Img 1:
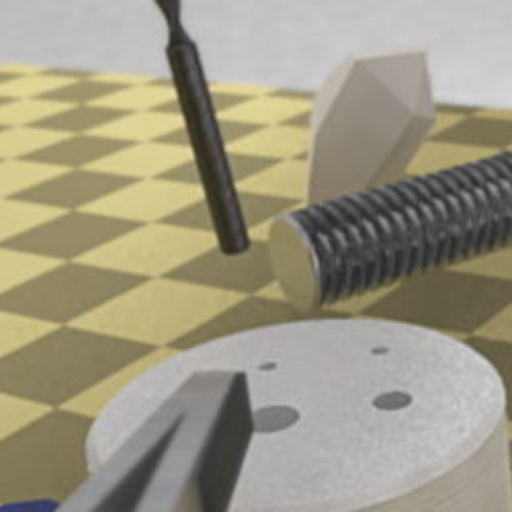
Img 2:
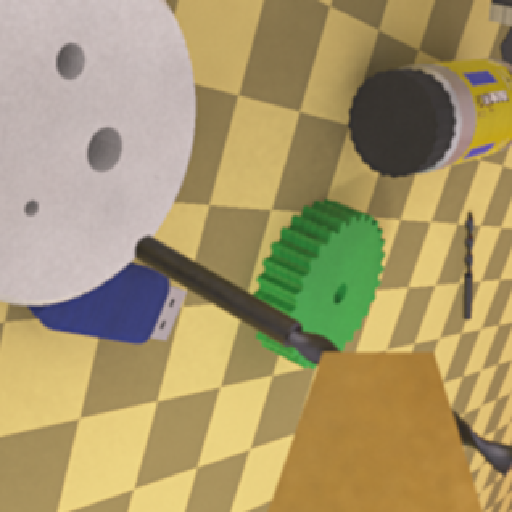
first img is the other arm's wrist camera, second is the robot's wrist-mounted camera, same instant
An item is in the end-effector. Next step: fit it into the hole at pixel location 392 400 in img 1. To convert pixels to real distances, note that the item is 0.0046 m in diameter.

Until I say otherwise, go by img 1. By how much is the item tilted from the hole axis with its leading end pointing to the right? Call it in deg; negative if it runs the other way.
6
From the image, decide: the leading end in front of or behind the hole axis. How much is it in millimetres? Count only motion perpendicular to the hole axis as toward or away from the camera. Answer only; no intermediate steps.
13.7 mm behind
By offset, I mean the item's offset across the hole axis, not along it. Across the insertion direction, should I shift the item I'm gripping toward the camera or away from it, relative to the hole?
I should shift it toward the camera.
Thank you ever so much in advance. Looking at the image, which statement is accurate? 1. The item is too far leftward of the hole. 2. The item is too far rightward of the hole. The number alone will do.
1
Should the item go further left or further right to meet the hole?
right
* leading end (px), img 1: (236, 250)
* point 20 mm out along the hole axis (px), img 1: (379, 275)
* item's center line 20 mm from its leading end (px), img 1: (201, 122)
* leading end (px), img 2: (142, 246)
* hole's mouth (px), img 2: (70, 61)
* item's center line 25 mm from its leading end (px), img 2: (261, 316)
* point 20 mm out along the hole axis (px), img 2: (161, 97)
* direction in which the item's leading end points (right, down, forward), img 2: [-0.83, -0.49, 0.28]
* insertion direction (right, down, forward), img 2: [-0.83, -0.41, 0.37]
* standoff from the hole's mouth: 21.3 mm
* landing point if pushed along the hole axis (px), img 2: (52, 203)
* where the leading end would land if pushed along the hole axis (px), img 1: (255, 379)
